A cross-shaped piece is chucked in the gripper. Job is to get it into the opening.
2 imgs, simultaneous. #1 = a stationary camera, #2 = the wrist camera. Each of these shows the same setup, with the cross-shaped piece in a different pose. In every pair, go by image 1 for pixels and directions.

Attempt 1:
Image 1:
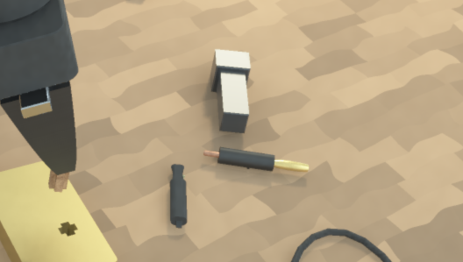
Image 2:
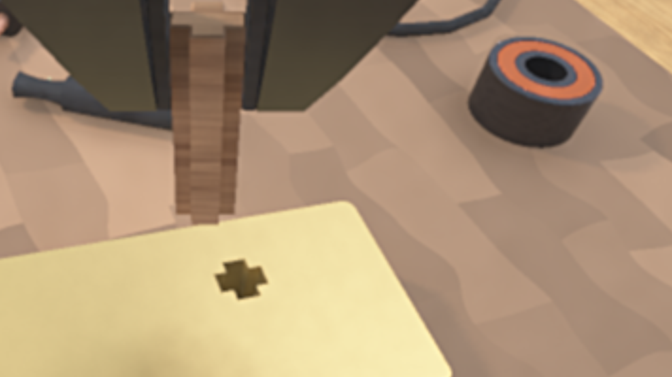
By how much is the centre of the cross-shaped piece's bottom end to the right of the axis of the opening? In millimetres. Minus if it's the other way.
-8.0
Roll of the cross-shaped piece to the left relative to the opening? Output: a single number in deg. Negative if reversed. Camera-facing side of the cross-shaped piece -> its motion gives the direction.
+18
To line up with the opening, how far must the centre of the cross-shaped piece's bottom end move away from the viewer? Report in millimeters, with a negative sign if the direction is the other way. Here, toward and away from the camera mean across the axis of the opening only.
-8.2
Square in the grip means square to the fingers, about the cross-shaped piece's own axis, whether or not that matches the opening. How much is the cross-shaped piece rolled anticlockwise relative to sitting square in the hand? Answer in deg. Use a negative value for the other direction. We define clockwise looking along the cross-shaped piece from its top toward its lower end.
0
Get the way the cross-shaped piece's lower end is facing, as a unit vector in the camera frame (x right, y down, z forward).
[-0.17, 0.79, 0.59]

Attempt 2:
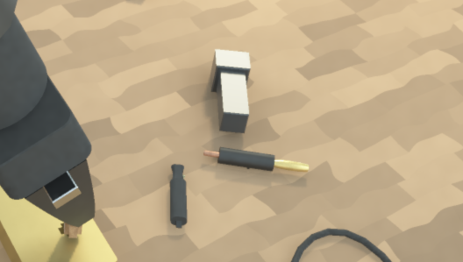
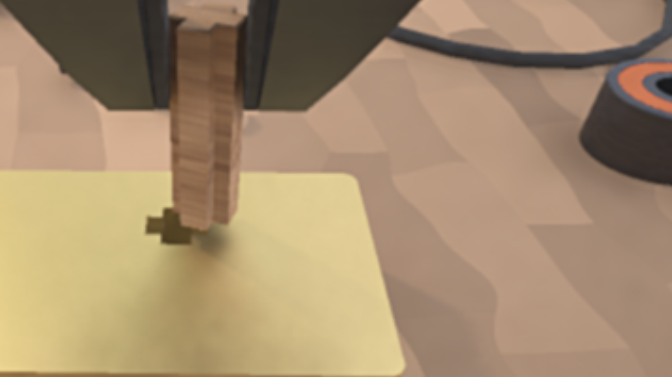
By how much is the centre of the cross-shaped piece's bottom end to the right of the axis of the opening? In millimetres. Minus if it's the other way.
+2.7
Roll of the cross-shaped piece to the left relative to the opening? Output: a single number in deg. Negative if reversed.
+22
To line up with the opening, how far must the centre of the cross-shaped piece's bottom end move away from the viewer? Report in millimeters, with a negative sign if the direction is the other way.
+3.9
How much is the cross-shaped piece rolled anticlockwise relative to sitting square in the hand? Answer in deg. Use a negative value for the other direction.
-22
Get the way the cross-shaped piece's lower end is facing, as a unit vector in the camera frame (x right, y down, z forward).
[-0.10, 0.74, 0.66]

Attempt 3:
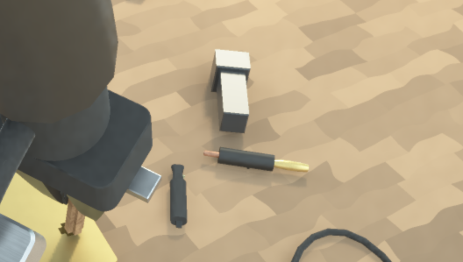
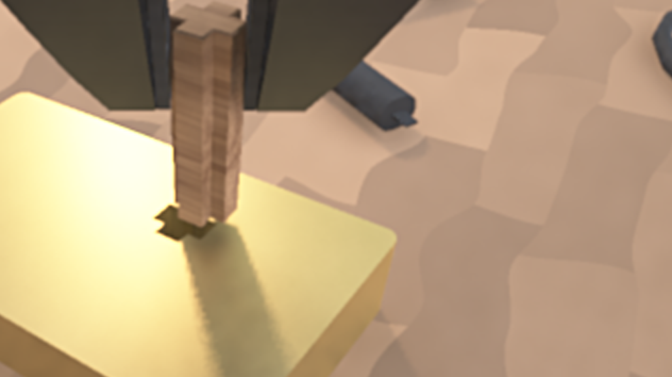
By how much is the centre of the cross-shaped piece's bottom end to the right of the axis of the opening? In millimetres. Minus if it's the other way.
+3.3
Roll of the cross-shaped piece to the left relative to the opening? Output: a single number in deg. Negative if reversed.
-4
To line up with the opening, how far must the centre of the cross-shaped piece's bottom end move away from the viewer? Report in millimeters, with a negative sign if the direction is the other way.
+1.7
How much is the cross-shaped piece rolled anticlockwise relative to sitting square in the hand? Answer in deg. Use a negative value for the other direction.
-31
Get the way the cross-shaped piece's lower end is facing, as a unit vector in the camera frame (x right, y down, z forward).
[-0.14, 0.71, 0.69]

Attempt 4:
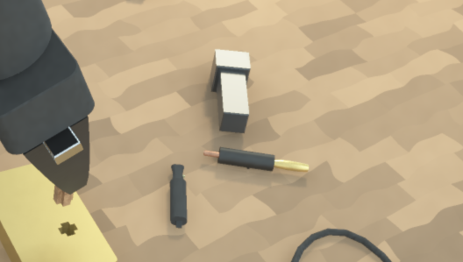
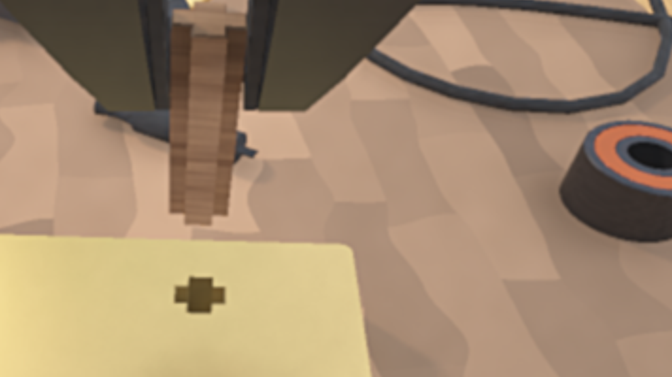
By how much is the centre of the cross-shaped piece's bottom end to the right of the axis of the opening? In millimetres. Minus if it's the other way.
-4.2
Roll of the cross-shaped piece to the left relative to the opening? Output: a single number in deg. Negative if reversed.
-2
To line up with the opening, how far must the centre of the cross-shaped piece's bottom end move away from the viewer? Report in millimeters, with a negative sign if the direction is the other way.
+2.0
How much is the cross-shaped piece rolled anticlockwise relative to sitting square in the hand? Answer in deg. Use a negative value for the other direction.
0
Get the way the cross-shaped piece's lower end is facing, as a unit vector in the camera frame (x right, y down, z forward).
[-0.12, 0.71, 0.69]

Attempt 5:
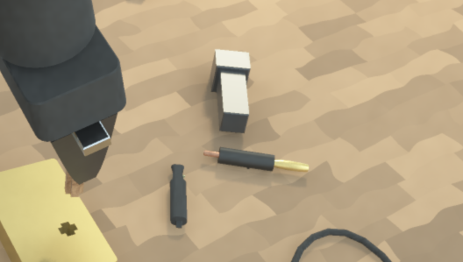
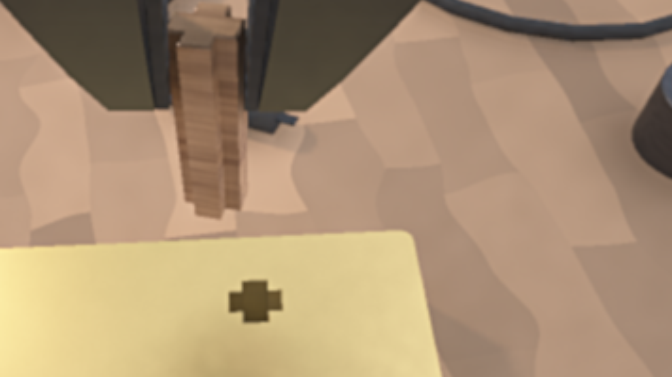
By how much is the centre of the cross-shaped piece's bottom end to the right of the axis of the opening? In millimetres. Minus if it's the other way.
+1.2
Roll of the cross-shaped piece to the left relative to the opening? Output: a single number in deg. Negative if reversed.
+16
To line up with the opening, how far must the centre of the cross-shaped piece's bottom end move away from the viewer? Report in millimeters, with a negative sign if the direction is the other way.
-7.9
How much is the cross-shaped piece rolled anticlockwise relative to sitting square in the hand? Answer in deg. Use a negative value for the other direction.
-16
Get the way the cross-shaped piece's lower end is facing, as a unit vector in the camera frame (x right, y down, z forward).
[-0.10, 0.74, 0.66]

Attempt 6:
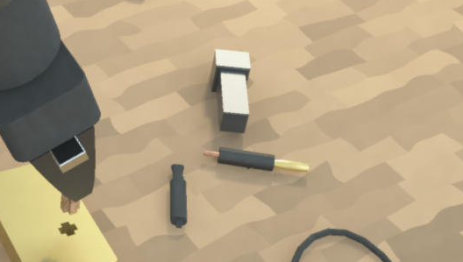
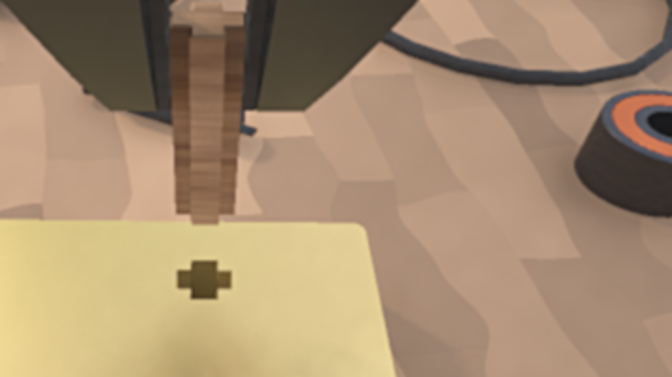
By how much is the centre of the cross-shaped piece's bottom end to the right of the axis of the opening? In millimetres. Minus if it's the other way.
0.0
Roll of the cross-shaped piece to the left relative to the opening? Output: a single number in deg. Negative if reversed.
0
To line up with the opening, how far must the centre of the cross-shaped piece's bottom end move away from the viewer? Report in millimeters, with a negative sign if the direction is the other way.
0.0
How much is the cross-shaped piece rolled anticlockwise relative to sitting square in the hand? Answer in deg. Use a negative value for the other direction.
0
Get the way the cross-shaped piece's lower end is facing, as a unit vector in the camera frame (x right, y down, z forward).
[-0.10, 0.74, 0.66]
